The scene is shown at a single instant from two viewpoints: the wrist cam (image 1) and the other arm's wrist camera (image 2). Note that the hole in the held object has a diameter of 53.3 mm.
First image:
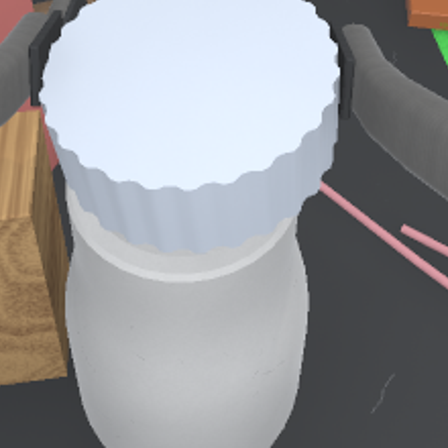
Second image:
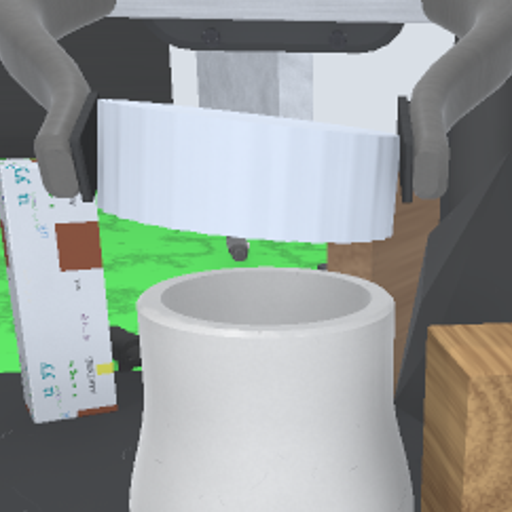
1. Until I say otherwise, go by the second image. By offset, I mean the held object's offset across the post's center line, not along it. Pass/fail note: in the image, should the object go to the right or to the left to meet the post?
To the right

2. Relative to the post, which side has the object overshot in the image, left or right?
Left

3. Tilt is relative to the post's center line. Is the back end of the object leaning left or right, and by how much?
Right, 5°

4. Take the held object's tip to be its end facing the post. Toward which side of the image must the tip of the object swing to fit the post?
Right

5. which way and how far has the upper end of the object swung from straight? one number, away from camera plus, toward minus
+4°

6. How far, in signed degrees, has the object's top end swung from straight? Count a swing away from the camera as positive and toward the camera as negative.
+4°

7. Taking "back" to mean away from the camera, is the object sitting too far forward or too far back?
too far back
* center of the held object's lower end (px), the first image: (197, 123)
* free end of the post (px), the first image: (183, 169)
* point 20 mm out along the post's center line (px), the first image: (181, 105)
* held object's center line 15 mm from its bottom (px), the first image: (190, 74)
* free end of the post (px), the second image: (268, 295)
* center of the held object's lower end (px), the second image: (249, 218)
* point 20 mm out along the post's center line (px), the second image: (264, 196)
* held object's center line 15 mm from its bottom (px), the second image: (253, 139)
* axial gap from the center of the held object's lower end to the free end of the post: 15.4 mm
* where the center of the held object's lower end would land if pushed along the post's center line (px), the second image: (252, 294)
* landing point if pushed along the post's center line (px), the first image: (198, 172)

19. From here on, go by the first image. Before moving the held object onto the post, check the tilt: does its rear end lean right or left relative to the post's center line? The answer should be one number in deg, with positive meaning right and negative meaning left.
-5

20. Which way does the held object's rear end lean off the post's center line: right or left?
left
